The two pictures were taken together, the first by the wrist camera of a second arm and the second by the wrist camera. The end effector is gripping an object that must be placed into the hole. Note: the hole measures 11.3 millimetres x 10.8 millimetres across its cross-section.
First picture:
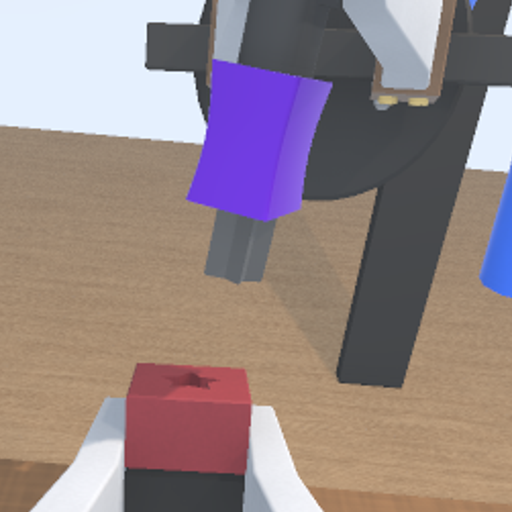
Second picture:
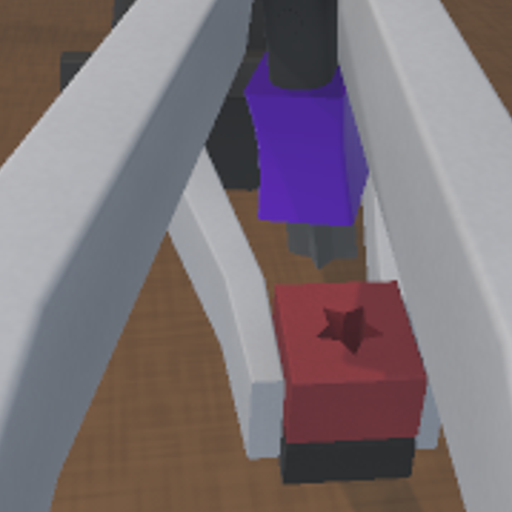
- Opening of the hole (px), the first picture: [190, 380]
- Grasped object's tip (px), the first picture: [230, 275]
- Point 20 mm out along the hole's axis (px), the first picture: [196, 266]
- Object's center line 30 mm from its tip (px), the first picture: [272, 85]
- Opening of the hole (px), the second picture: [348, 327]
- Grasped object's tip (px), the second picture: [325, 249]
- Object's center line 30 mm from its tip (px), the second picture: [310, 71]
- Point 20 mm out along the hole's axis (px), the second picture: [361, 229]
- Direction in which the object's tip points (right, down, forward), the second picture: [0.09, 0.92, 0.38]
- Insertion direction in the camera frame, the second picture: [-0.07, 0.89, 0.45]
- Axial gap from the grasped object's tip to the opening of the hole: 18 mm
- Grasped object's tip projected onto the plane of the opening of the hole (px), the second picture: [314, 339]
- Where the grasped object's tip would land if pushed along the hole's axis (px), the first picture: [222, 378]

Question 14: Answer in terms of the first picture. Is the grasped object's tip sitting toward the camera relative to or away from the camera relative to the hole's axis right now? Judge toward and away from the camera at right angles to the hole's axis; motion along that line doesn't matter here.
Away

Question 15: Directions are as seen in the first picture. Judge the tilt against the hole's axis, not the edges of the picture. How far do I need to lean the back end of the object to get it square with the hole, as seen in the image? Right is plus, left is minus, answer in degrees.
-8.3°

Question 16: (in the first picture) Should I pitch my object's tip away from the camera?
No.

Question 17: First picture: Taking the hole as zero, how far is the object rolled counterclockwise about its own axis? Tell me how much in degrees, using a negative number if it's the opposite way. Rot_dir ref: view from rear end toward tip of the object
-20.9

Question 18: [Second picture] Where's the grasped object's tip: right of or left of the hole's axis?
Left

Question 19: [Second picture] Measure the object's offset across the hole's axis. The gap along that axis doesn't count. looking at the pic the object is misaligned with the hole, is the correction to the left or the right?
to the right
